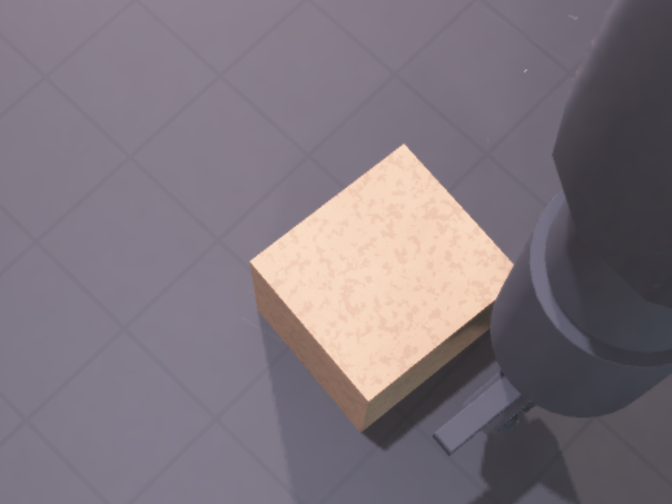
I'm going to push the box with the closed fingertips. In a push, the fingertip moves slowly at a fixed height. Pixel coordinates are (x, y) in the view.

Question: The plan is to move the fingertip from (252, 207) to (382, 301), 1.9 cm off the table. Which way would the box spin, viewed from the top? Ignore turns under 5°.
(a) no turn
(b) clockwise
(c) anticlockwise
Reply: a
